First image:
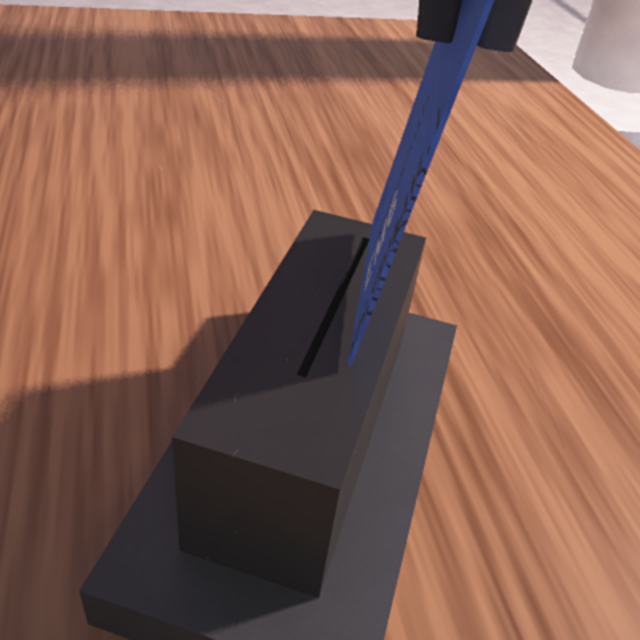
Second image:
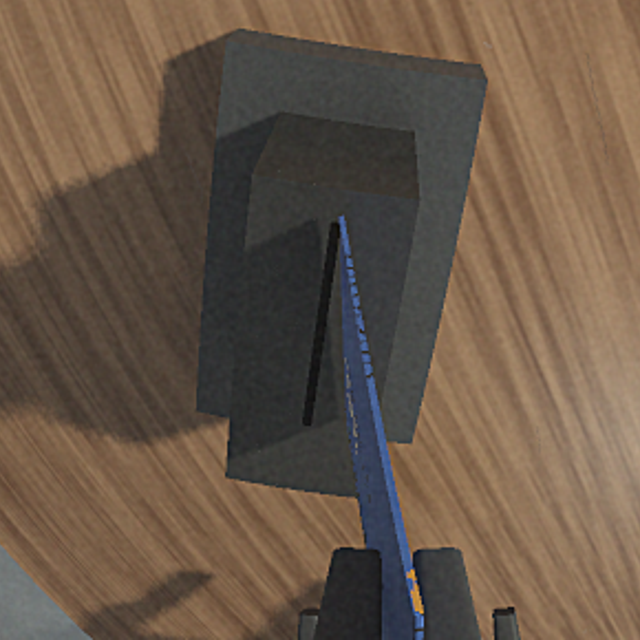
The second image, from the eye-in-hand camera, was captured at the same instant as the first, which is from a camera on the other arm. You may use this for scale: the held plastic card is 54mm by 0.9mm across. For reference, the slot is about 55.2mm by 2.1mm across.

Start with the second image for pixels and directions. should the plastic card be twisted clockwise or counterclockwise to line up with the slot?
clockwise
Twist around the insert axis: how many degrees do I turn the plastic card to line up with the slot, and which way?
8°, clockwise
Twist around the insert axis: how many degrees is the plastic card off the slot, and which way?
8°, counterclockwise
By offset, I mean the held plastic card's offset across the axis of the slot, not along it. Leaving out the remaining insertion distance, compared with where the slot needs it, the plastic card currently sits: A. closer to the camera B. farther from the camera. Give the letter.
A
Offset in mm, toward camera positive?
4.2 mm
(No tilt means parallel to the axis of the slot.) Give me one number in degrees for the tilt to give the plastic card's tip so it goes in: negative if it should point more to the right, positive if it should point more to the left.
-8°
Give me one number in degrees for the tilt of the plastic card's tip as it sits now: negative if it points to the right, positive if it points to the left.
+8°
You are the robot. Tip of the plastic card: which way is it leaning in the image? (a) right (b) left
b
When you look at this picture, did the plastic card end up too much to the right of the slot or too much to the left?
right
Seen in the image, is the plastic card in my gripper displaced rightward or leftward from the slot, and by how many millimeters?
Rightward, 4.8 mm
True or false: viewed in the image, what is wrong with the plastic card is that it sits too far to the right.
True
